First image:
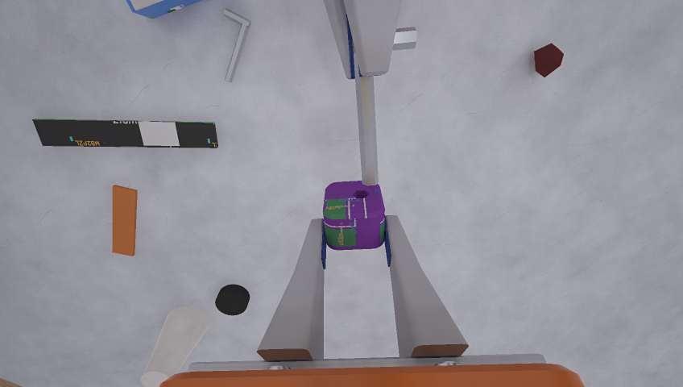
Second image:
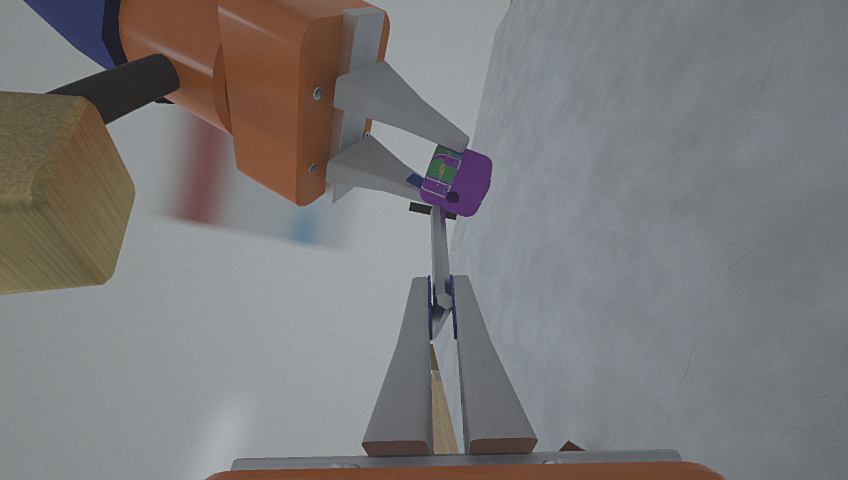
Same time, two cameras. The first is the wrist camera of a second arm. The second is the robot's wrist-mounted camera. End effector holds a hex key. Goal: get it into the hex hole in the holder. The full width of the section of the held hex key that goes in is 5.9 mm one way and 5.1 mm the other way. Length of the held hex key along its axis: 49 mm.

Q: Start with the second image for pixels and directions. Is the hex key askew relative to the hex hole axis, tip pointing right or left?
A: Left
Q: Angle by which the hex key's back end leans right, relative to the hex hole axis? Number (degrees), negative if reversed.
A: 13
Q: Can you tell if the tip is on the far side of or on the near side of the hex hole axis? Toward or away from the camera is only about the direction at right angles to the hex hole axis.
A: Far side
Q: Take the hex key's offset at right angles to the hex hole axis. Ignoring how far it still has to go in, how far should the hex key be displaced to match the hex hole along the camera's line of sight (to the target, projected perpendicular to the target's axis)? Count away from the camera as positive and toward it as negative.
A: -3.0 mm
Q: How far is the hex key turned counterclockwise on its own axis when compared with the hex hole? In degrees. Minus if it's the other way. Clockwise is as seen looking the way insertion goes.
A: 2
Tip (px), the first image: (370, 184)
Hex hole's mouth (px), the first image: (360, 194)
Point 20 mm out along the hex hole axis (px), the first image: (359, 145)
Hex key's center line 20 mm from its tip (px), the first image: (367, 128)
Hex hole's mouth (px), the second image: (452, 197)
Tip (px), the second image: (437, 210)
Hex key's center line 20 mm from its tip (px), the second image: (439, 245)
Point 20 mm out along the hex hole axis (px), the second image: (444, 228)
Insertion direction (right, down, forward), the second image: [0.21, -0.65, 0.73]
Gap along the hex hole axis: 6.7 mm
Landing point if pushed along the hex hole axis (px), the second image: (440, 200)
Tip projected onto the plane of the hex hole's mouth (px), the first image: (370, 199)
